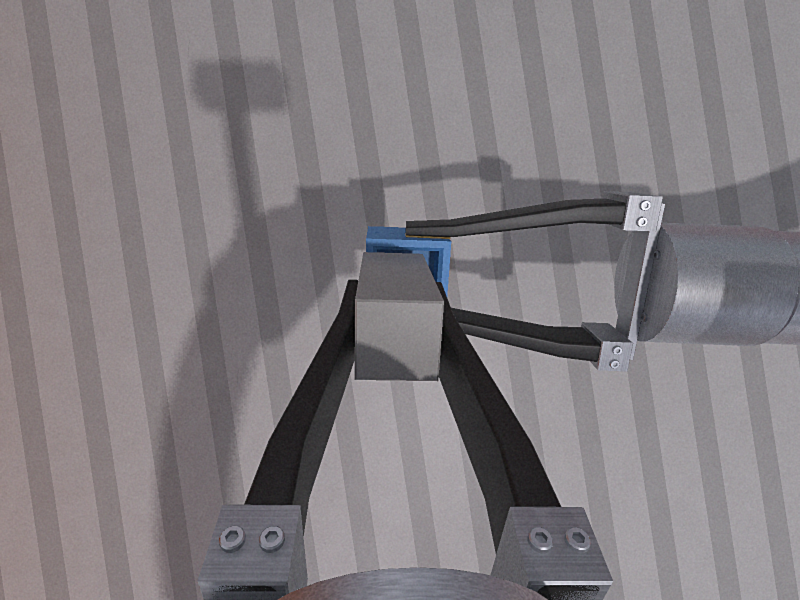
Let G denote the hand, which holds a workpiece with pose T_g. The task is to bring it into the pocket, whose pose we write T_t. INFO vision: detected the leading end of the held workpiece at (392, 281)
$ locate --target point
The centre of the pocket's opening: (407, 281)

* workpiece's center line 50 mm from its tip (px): (395, 312)
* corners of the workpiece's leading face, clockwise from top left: (364, 253), (421, 254), (418, 308), (363, 307)
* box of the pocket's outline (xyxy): [375, 250, 439, 311]
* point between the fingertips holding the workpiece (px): (393, 304)
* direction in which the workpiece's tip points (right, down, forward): [-0.04, -0.29, 0.96]
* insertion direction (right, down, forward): [-0.04, -0.29, 0.96]
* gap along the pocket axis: 0 mm
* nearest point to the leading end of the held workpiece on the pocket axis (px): (407, 281)
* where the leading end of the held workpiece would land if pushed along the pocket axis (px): (392, 281)

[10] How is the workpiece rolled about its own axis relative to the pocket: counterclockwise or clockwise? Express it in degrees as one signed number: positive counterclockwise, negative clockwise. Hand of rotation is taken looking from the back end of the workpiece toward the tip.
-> 0
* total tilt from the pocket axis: 0 deg
